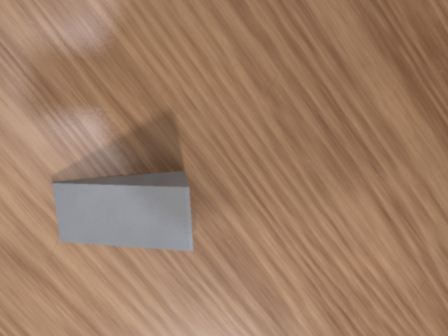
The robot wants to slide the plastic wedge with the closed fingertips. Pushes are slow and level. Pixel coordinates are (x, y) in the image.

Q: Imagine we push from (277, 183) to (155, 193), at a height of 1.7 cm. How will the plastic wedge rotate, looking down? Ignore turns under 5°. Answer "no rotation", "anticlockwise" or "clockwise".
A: anticlockwise
